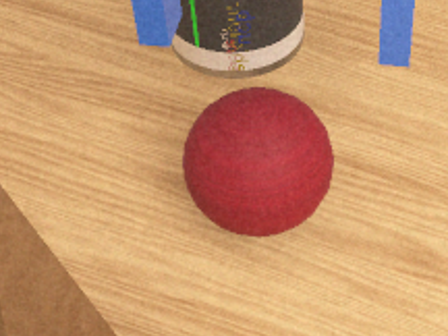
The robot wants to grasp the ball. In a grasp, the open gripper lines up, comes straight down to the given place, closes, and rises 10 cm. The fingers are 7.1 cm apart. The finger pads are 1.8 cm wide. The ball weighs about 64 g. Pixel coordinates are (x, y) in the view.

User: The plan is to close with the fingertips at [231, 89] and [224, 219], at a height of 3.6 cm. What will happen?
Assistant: It's held firmly, and lifts cleanly.
